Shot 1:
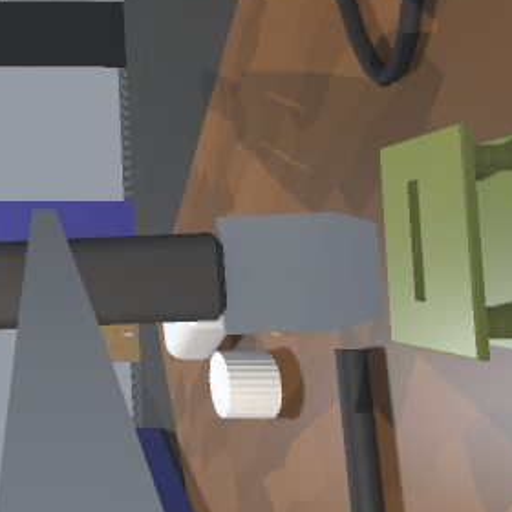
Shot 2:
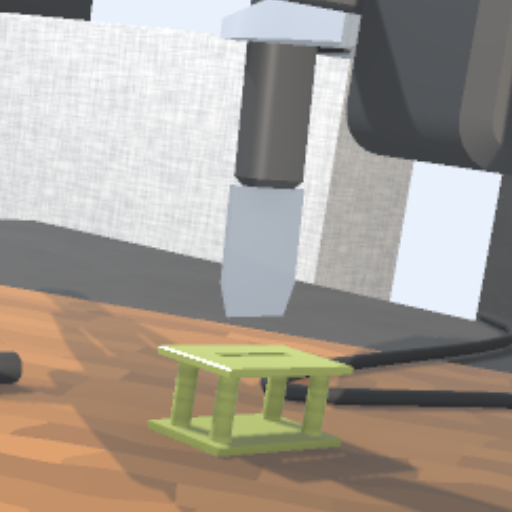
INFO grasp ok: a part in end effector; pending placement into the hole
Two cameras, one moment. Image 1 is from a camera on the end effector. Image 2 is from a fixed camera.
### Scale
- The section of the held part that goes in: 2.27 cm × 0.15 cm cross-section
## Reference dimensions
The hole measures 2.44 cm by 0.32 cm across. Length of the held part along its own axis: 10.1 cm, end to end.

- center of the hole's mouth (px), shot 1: [416, 240]
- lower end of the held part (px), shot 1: [378, 268]
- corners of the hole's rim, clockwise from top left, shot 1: [407, 181], [417, 179], [425, 301], [415, 300]
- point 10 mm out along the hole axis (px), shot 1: [367, 240]
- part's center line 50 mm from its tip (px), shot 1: [122, 279]
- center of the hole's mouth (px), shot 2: [254, 354]
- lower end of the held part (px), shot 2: [255, 316]
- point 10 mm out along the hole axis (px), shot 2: [260, 314]
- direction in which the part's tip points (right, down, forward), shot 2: [-0.10, 0.98, 0.16]
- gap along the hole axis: 10.3 mm
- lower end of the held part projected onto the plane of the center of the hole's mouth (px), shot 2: [248, 358]
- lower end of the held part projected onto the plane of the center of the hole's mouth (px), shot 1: [431, 268]
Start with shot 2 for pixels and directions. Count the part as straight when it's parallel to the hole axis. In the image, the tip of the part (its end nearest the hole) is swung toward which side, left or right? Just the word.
right
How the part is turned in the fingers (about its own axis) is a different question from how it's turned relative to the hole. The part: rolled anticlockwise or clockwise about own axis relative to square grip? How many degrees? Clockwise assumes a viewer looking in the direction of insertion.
anticlockwise, 23 degrees
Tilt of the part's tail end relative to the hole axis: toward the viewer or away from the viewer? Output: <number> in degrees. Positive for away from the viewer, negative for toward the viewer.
0
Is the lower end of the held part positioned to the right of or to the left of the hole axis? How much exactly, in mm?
left, 1.2 mm
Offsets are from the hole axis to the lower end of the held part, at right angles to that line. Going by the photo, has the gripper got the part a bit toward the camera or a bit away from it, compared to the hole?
A bit toward the camera, 6.8 mm.
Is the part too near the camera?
Yes
